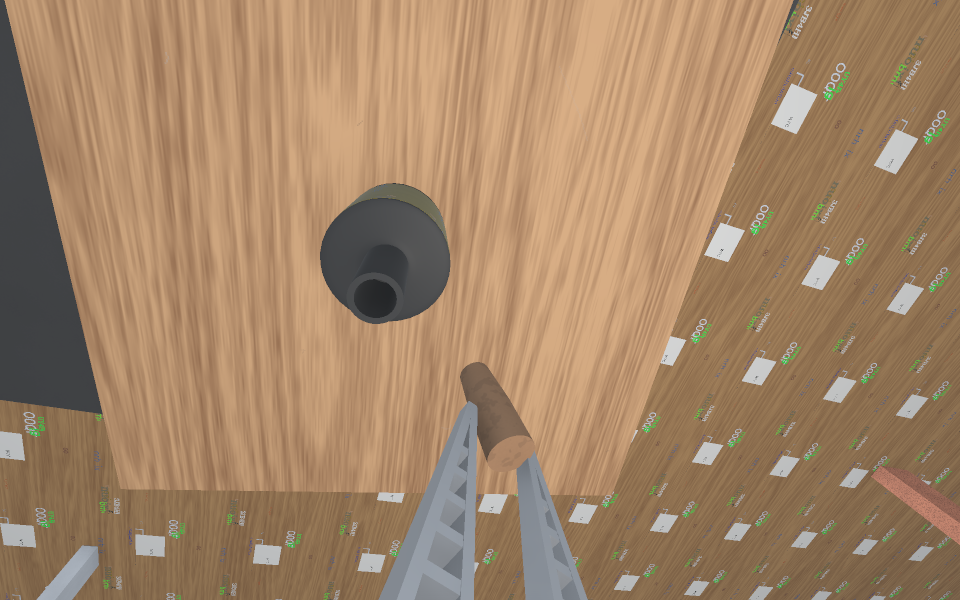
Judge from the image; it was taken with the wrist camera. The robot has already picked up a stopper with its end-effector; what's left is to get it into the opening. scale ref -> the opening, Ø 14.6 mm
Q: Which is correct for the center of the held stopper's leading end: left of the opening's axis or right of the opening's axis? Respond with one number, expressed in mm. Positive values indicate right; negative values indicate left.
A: 35.4
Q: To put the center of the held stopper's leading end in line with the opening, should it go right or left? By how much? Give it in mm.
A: left, 35.4 mm
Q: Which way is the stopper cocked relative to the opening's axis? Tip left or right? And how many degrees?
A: left, 11°
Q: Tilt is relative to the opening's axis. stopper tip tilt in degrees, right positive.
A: -11
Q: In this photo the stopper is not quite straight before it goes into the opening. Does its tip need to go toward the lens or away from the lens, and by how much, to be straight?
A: Away from the lens, 6°
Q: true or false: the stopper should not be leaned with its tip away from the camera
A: false
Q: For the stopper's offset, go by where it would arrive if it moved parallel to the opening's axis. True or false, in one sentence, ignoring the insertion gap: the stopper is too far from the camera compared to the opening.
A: True, it is too far from the camera.
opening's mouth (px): (375, 298)
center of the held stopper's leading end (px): (474, 374)
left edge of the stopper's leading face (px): (460, 376)
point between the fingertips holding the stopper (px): (496, 428)
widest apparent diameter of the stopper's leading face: 30 px
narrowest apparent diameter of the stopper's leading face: 22 px
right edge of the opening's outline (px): (396, 299)
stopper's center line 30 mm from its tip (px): (503, 435)
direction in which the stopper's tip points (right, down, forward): [-0.30, -0.48, 0.83]
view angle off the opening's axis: 23°
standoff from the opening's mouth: 7.2 mm
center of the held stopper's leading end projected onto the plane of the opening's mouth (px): (472, 363)
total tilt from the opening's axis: 13°
